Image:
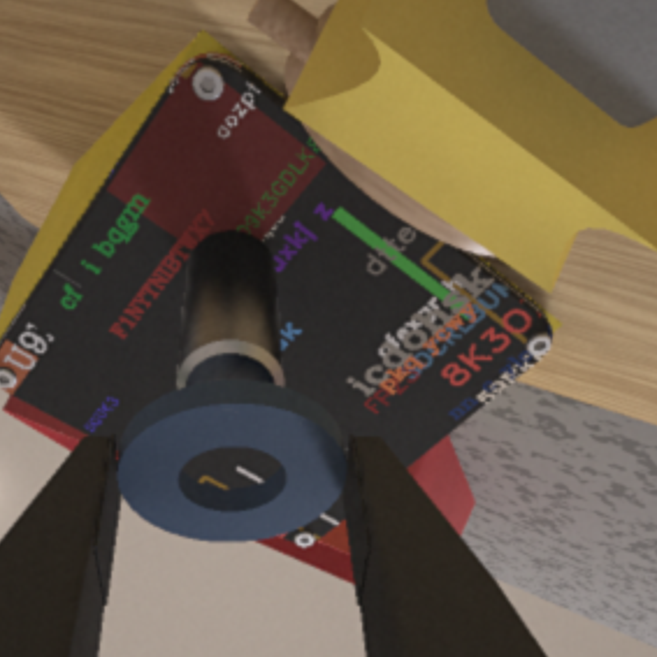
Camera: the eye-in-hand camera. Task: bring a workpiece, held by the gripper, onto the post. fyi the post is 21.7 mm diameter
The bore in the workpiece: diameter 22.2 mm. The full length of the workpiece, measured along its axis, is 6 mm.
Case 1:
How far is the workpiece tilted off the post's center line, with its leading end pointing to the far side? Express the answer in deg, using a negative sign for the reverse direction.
-10
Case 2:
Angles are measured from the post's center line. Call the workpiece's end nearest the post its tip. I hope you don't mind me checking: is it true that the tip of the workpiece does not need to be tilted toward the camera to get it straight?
Yes
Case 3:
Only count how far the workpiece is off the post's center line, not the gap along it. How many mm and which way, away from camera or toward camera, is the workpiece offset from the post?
13.8 mm away from the camera.
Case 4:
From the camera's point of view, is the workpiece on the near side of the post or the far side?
The far side.
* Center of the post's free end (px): x=230, y=390
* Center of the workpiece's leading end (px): x=231, y=456
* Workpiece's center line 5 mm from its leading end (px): x=232, y=475
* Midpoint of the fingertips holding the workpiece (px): x=232, y=464
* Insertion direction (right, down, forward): [0.00, -0.69, 0.72]
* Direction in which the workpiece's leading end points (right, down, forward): [-0.03, -0.80, 0.59]
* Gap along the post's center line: 4.5 mm
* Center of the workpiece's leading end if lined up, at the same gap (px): x=230, y=404
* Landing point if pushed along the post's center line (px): x=231, y=442
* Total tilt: 10°
